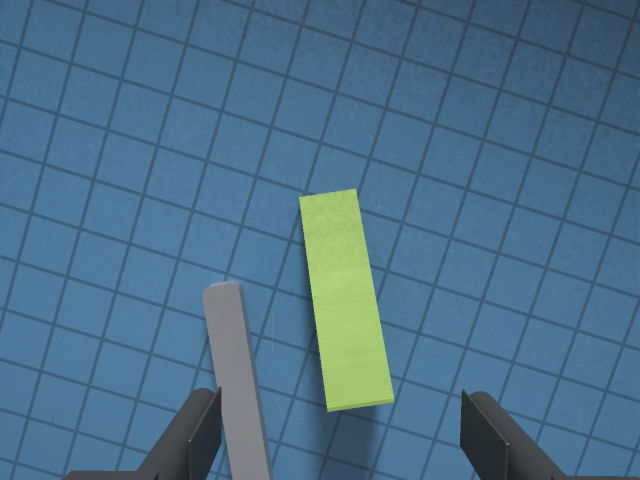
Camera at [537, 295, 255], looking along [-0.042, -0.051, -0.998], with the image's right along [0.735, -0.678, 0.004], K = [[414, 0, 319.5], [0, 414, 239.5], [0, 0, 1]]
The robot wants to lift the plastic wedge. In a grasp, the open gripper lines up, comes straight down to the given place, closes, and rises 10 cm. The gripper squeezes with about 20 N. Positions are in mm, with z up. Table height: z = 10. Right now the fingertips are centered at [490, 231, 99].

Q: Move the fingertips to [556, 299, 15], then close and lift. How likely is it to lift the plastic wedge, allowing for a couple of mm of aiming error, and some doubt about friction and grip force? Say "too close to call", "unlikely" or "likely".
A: too close to call

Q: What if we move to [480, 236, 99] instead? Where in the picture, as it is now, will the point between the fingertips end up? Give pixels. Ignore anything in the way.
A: [312, 422]

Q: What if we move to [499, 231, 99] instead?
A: [358, 400]

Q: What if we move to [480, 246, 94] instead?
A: [297, 397]

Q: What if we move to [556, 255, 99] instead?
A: [425, 256]
